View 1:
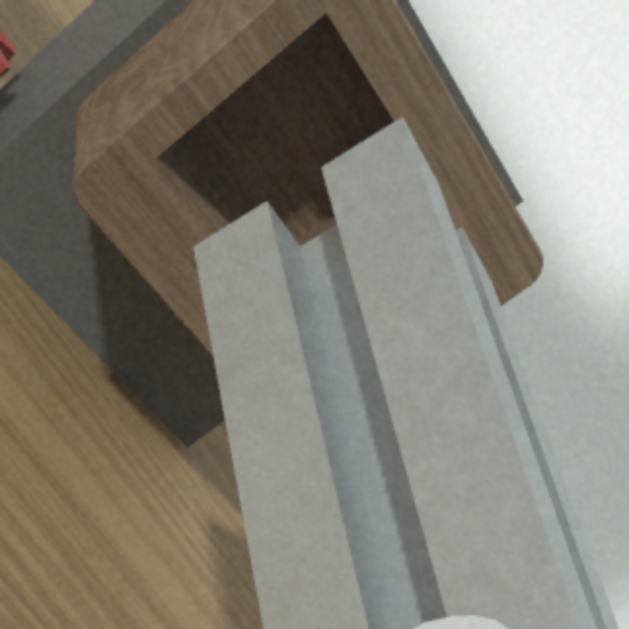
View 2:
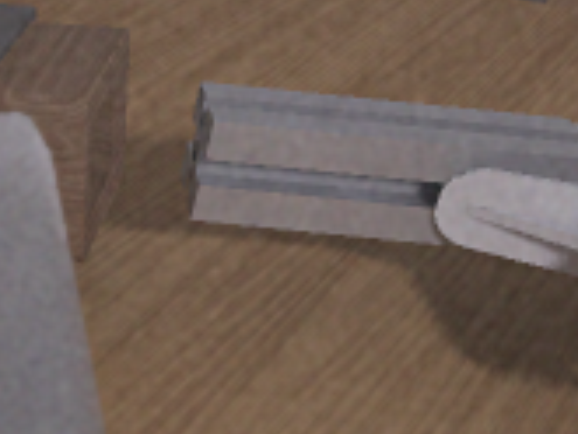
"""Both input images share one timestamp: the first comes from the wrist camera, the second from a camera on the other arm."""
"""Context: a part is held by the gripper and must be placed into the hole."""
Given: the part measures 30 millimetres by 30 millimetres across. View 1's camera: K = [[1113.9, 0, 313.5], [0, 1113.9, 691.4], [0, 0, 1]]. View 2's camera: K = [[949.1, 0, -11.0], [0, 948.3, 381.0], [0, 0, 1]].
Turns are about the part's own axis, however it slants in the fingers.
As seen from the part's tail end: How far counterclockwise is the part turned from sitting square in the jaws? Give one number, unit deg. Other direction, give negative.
-1

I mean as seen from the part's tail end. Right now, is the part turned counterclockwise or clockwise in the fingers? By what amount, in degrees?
1° clockwise

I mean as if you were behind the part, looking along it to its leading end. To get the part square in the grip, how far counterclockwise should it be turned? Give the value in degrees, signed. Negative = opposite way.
1

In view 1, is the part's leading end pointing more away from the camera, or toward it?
Away
